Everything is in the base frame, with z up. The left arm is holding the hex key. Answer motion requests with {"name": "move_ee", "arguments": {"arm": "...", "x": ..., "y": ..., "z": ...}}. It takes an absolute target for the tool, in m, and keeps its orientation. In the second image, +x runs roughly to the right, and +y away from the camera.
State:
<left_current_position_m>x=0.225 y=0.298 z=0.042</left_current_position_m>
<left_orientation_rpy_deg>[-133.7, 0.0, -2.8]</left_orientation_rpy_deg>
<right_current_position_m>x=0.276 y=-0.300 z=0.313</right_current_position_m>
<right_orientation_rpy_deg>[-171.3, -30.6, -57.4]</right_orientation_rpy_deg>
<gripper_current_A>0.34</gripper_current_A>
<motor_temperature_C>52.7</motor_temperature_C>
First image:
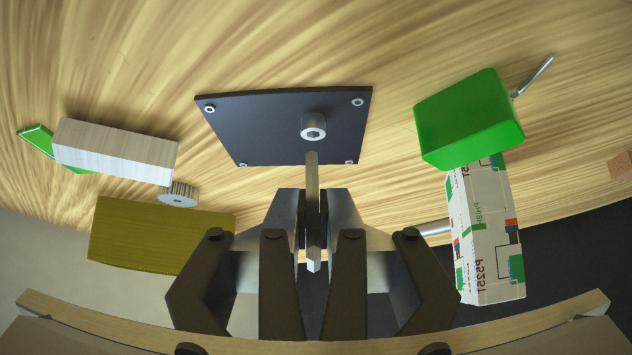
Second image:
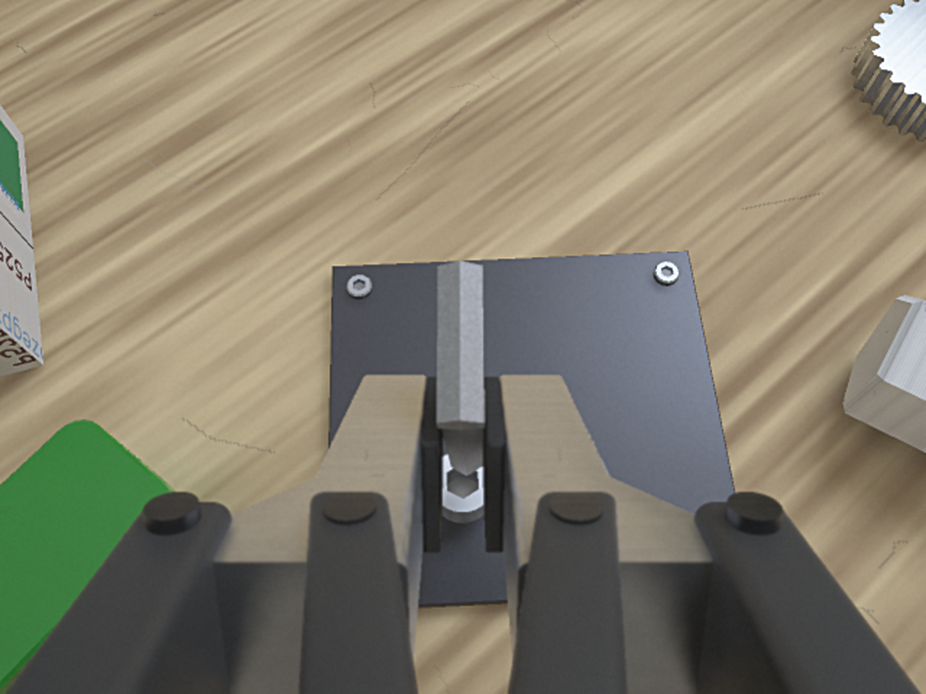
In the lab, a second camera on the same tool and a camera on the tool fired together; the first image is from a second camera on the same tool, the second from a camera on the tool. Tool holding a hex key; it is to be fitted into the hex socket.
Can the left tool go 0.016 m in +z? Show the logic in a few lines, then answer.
Now at x=0.225 y=0.298 z=0.042
Move by x=0.000 y=0.000 z=0.016
x: 0.225 + 0.000 = 0.225
y: 0.298 + 0.000 = 0.298
z: 0.042 + 0.016 = 0.058
Answer: {"name": "move_ee", "arguments": {"arm": "left", "x": 0.225, "y": 0.298, "z": 0.058}}
